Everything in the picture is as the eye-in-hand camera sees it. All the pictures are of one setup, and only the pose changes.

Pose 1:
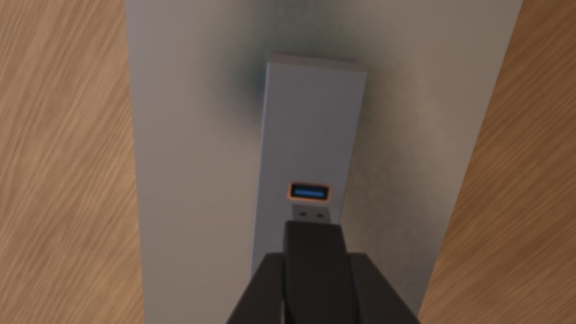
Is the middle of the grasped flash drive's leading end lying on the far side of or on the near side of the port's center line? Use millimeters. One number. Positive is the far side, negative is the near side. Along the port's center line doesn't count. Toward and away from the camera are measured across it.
3
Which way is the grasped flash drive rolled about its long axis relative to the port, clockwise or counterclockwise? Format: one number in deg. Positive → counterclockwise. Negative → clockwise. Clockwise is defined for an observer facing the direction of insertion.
0
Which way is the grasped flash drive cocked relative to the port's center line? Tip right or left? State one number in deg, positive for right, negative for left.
-1
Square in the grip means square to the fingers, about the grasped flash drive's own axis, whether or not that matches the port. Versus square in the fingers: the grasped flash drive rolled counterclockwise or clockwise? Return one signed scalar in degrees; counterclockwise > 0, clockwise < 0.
-7

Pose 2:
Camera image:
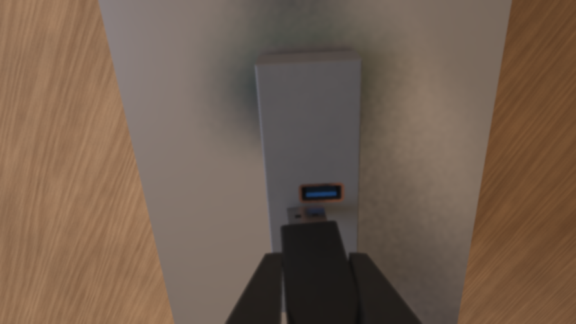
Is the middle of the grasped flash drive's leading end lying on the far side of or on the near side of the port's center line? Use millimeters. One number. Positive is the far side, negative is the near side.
6
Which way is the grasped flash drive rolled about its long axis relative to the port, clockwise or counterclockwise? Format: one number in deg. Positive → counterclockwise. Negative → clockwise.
1
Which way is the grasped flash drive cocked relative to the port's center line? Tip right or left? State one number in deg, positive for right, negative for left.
-3
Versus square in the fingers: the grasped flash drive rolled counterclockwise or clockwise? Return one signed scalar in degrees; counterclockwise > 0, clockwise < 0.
4

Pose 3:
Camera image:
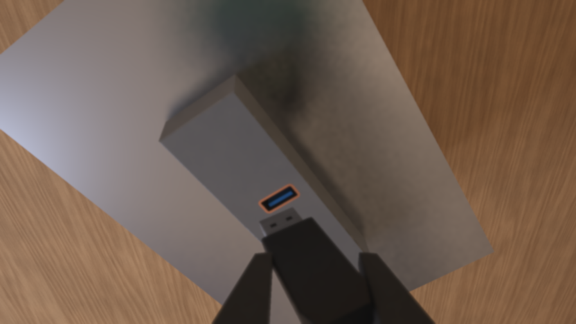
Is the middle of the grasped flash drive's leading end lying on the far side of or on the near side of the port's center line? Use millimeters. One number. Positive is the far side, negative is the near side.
-2
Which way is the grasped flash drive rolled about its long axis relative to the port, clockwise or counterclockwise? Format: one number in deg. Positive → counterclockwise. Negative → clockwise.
-20
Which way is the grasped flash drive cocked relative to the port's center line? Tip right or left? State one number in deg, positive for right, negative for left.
-15
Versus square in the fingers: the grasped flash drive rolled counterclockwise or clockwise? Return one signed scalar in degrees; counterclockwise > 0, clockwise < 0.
16

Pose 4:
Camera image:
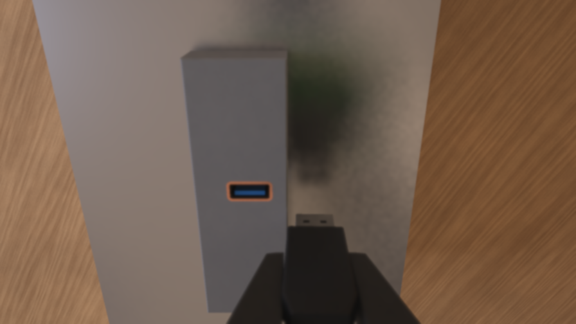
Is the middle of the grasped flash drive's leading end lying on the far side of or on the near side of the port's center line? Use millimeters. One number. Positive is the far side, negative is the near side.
9
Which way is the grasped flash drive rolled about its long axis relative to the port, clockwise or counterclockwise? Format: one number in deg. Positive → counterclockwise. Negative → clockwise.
0
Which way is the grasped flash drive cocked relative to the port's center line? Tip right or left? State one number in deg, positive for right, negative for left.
2
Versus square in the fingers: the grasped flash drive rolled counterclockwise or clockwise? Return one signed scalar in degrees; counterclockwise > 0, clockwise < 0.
0

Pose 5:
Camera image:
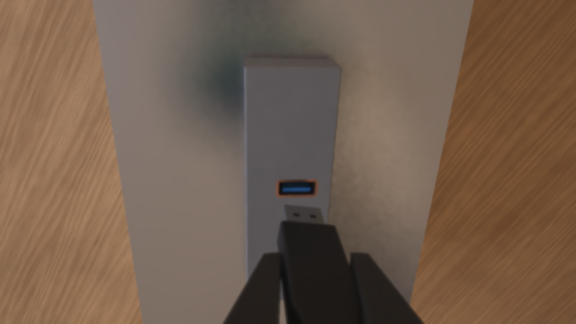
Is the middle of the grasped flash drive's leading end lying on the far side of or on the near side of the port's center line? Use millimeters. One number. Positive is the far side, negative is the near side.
3
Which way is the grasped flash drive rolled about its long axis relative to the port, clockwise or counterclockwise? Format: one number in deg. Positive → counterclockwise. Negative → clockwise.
-8
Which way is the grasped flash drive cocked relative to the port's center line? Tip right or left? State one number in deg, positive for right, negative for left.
0
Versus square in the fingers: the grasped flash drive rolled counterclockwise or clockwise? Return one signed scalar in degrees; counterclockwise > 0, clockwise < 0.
-10

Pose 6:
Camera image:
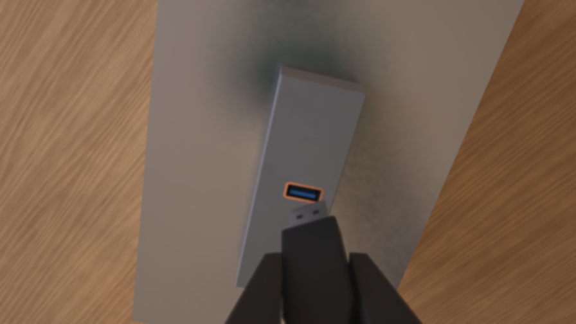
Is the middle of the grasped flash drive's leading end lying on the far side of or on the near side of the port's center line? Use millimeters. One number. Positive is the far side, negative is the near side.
-5
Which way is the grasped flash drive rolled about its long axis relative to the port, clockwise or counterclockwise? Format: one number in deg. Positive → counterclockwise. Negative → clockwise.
31
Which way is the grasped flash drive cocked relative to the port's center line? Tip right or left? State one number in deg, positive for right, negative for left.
-1
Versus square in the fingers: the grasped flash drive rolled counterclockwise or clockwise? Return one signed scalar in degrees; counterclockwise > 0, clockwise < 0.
19

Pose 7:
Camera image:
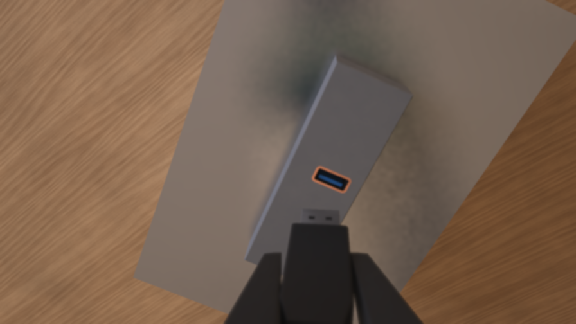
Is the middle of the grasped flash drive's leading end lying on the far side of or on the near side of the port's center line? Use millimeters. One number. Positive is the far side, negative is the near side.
0
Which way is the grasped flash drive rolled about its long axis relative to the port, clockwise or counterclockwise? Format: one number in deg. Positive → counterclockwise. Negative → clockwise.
23
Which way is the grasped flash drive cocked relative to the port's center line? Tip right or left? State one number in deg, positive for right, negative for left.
1
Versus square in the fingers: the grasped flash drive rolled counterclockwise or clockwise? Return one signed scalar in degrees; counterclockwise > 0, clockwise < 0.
0

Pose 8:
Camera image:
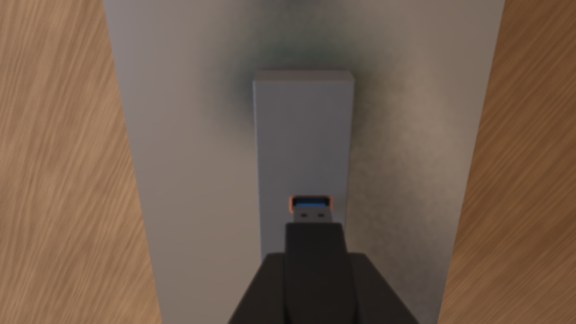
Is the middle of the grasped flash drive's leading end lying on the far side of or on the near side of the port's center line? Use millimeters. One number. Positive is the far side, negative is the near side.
0
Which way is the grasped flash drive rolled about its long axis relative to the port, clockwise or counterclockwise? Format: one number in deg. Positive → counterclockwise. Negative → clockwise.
0
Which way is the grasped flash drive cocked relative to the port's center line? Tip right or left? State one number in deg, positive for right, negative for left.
0
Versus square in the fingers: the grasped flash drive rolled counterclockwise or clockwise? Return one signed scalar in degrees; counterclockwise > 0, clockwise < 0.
0
